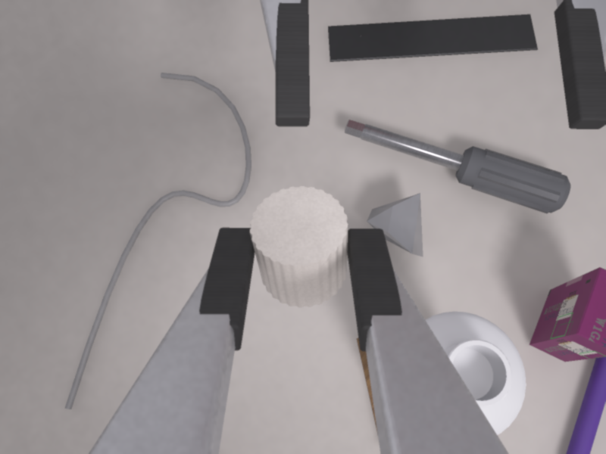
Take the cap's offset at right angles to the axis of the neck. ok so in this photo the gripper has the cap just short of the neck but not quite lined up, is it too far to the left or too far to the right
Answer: too far to the left
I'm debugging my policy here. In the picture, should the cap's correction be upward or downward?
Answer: Downward
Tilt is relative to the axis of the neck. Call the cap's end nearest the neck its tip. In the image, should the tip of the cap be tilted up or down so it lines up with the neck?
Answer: up
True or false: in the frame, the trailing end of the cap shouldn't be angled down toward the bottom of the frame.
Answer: False
